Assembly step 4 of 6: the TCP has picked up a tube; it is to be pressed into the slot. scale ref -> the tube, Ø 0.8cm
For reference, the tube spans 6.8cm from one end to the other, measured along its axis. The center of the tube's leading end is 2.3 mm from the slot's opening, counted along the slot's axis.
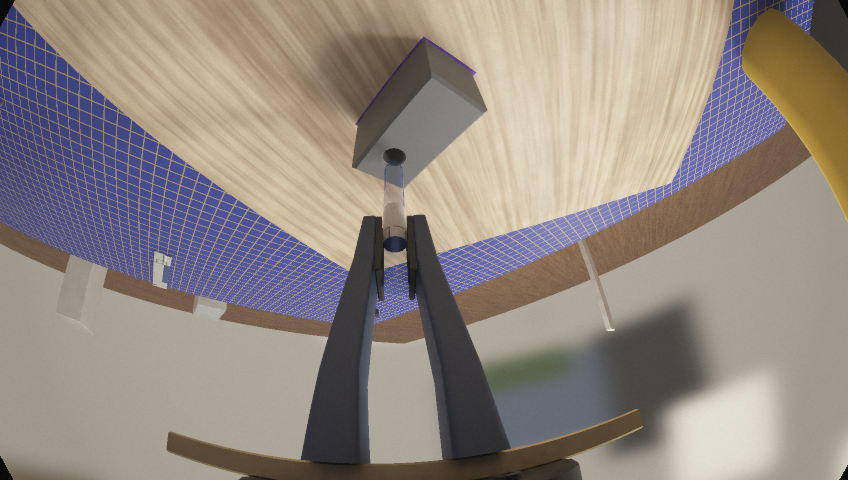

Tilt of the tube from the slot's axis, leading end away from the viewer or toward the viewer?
Away
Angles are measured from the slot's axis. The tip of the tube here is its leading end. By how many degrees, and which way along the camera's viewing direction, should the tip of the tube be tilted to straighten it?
11.2° toward the camera
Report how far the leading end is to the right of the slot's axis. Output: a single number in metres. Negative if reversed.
0.0000
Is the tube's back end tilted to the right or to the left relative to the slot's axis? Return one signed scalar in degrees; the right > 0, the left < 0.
0.1
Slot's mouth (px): (393, 157)
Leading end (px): (393, 161)
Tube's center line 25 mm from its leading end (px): (394, 195)
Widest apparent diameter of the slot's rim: 22 px
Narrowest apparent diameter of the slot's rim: 16 px
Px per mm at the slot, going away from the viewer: 1.6
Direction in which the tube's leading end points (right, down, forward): [-0.09, -0.73, 0.67]
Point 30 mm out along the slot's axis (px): (394, 208)
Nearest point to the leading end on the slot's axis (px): (393, 160)
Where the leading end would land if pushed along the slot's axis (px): (393, 158)
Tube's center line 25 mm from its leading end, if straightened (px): (393, 204)
